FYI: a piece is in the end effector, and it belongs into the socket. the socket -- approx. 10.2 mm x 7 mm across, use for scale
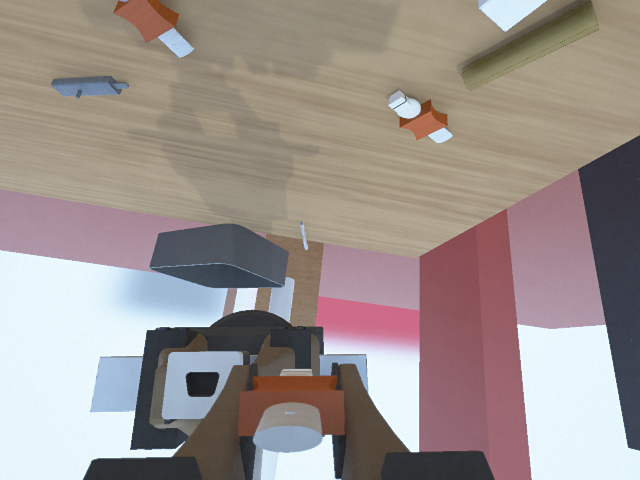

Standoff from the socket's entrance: 4.0 mm
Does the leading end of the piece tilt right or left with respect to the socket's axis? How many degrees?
Right, 1 degree
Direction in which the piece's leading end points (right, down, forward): [-0.02, 0.22, 0.98]
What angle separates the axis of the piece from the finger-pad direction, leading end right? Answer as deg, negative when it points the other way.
1
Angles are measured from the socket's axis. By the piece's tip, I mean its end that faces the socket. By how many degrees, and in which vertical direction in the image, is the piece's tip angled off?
6° up
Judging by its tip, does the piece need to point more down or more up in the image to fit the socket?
down
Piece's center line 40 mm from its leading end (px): [290, 421]
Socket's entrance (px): [201, 384]
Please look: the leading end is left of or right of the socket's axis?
Right
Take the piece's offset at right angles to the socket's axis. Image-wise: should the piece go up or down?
Down
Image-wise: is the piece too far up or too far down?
Too far up
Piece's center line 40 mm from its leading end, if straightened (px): [295, 396]
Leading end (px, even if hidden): [296, 379]
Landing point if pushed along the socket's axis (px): [296, 378]
